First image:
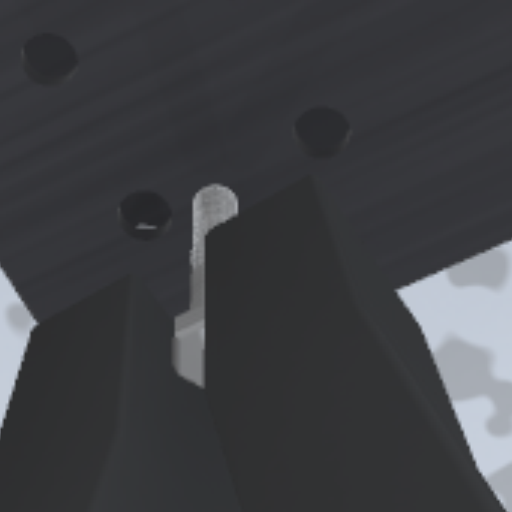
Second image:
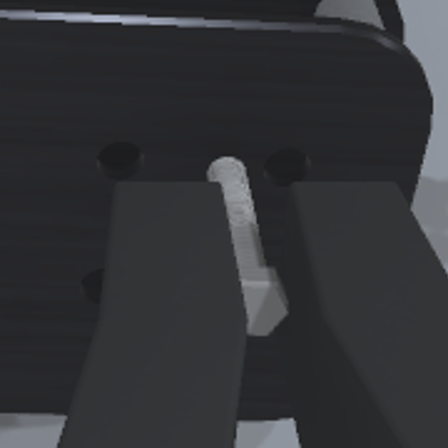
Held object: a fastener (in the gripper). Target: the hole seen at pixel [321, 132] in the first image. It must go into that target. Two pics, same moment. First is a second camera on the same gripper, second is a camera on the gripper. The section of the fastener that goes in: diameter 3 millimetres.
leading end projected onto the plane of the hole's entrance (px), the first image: [217, 191]
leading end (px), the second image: [226, 172]
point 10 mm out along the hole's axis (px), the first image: [319, 200]
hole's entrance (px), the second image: [120, 160]

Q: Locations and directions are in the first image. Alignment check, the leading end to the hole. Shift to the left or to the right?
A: right

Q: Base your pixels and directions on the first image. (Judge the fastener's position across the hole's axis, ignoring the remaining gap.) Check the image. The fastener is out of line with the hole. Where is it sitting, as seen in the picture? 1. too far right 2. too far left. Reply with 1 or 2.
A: 2

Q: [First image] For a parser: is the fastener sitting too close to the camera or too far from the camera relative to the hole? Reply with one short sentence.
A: It is too far from the camera.

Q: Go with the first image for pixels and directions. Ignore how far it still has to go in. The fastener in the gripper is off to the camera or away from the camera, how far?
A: Away from the camera, 5 mm.
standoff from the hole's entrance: 2 mm
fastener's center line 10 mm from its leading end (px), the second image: [240, 242]

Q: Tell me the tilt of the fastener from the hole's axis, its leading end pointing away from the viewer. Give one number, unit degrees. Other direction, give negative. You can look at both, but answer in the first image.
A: -2
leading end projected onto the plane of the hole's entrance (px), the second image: [223, 158]
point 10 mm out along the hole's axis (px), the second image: [131, 236]
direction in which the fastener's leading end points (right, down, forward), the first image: [0.00, -0.48, 0.88]
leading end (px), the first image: [215, 204]
